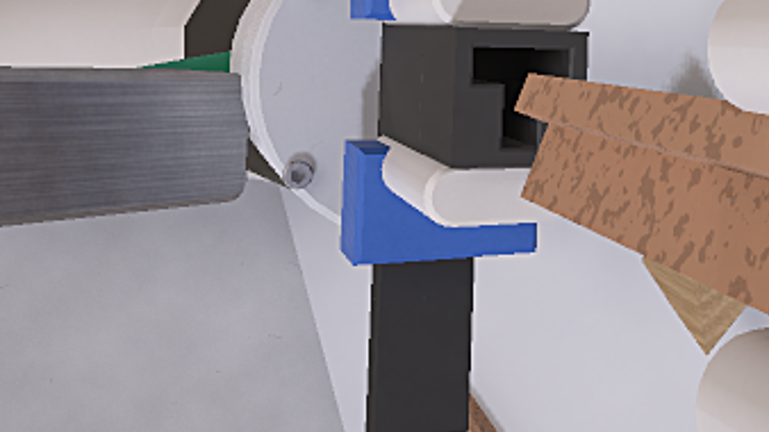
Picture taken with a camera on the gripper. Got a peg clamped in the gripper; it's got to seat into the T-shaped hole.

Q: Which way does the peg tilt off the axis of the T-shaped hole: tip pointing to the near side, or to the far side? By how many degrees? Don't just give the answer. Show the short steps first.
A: Tip at (556, 147)
30 mm back along its center line: (670, 182)
If it were straight, that would be at (670, 182)
The difference has a component of 0.0 px to the far side
At about 10.02 px/mm, that's 0.0 / 10.02 = 0.0 mm
Its rear end leans asin(0.0 / 30) = 0° that way
Answer: 0°
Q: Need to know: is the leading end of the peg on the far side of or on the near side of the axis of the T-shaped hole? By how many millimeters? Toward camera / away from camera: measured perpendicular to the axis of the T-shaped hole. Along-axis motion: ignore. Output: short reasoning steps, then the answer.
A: Tip at (556, 147), T-shaped hole at (522, 97)
Gap along the axis ≈ 25.5 mm
Pushed straight in, it lands at (492, 127)
Its miss has a component of 20.6 px to the near side
Scale that way ≈ 7.09 px/mm
Offset = 20.6 / 7.09 = 2.9 mm
Answer: near side, 2.9 mm
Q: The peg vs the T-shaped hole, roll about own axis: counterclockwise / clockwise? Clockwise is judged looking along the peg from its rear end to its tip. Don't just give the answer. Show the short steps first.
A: Across its tip, its midline runs from (537, 195) to (574, 99)
Matched to the T-shaped hole, that would run from (554, 198) to (558, 96)
So it's rolled about 21° clockwise
Answer: clockwise
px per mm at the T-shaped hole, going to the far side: 7.0
